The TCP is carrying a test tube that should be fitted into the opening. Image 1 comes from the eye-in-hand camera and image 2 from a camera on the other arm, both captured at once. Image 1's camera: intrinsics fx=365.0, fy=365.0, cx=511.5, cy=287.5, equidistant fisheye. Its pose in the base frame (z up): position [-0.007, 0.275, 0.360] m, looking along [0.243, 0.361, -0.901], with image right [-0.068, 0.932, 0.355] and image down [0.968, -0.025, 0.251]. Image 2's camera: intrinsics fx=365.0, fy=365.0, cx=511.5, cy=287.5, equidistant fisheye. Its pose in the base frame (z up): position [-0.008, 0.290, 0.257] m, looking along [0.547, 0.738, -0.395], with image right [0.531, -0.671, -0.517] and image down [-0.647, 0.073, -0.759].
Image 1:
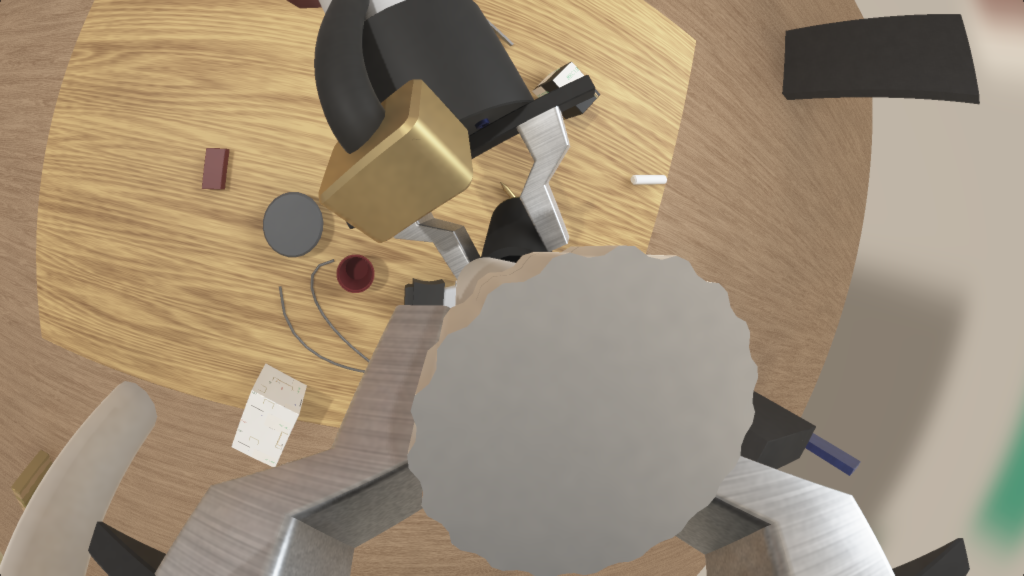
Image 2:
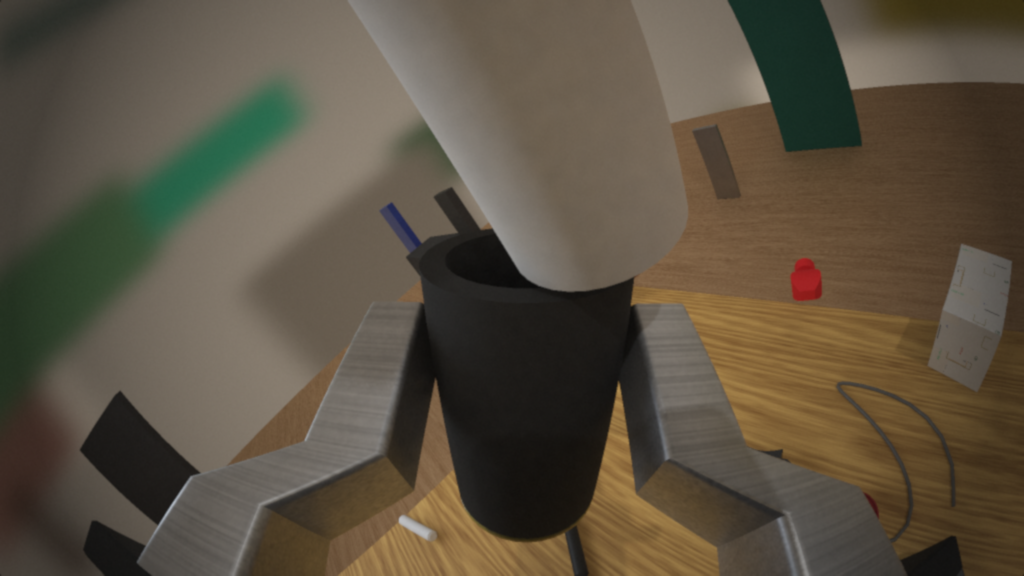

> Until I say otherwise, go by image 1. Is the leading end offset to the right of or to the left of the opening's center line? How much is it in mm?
left, 10 mm
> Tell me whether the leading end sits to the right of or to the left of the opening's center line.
left
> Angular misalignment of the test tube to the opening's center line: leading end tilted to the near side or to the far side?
far side
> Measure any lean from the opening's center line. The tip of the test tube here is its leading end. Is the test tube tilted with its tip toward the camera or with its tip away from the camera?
It's tilted 30° with its tip away from the camera.
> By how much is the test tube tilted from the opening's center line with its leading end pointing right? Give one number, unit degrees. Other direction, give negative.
-7
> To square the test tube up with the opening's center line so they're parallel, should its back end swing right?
no
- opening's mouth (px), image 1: (515, 281)
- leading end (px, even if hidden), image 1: (486, 287)
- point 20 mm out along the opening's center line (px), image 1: (512, 315)
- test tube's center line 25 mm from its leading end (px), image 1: (492, 295)
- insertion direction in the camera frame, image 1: [0.05, -0.56, 0.83]
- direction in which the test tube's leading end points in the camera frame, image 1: [-0.15, -0.10, 0.98]
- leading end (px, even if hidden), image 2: (598, 226)
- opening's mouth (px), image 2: (527, 253)
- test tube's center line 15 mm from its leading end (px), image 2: (549, 110)
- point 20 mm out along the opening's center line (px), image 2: (525, 100)
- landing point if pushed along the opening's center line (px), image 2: (596, 269)
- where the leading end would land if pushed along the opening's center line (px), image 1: (487, 279)
